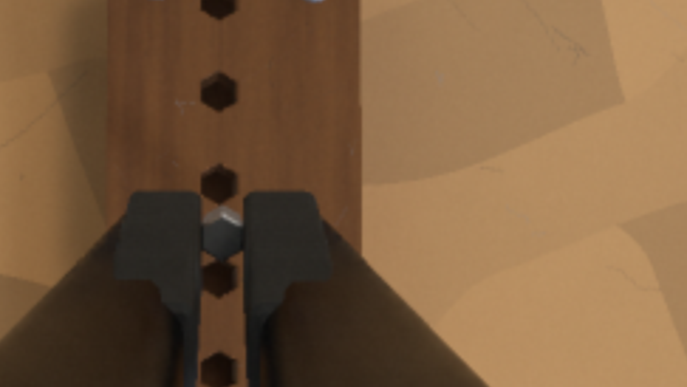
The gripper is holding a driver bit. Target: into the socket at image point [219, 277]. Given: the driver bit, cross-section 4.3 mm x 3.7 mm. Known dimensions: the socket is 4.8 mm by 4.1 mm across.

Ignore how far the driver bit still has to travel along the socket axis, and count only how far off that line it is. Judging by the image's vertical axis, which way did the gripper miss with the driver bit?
Up
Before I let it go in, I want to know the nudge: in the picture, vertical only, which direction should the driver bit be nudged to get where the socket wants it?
Down
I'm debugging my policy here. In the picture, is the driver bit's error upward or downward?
Upward
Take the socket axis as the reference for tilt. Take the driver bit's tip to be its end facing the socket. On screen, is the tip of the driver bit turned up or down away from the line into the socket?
up
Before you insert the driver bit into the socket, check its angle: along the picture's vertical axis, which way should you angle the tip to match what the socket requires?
Down
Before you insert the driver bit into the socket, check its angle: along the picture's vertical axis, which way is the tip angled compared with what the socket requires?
Up
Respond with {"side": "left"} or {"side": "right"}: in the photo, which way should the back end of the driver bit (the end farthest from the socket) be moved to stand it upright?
{"side": "right"}
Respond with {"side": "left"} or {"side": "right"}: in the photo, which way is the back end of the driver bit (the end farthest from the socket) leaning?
{"side": "left"}
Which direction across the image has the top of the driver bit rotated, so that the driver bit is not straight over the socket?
Left
